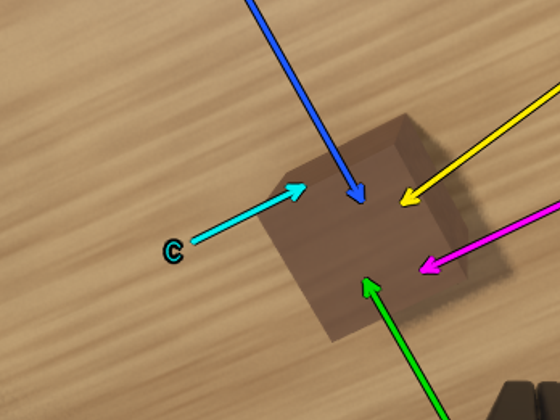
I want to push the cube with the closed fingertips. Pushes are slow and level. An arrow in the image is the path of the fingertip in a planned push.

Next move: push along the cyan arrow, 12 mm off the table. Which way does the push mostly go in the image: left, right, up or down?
right

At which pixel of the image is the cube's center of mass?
(370, 222)

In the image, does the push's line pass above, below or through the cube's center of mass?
Above it

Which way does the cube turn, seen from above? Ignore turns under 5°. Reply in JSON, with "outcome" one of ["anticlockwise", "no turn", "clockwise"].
{"outcome": "clockwise"}
